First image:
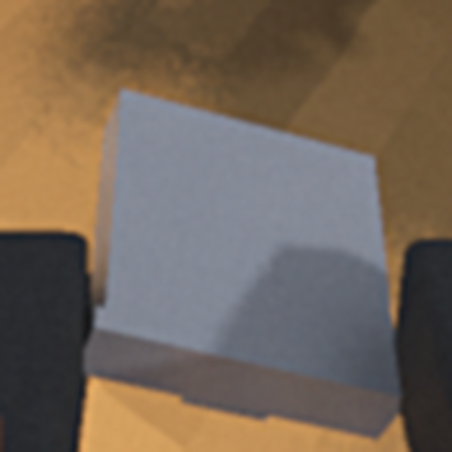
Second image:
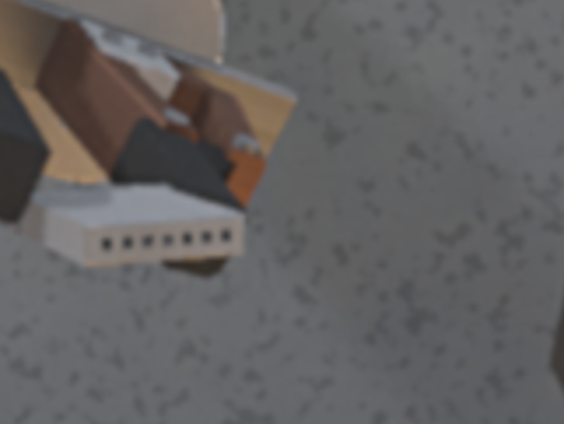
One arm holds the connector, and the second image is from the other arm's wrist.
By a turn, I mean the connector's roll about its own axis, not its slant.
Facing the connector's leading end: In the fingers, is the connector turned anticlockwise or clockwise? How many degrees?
anticlockwise, 18 degrees
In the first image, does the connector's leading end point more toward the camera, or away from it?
away
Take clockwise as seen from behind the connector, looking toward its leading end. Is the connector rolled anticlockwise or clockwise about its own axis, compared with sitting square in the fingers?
clockwise
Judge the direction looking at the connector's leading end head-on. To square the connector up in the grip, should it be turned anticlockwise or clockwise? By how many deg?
clockwise, 18 degrees
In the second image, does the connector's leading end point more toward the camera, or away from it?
toward
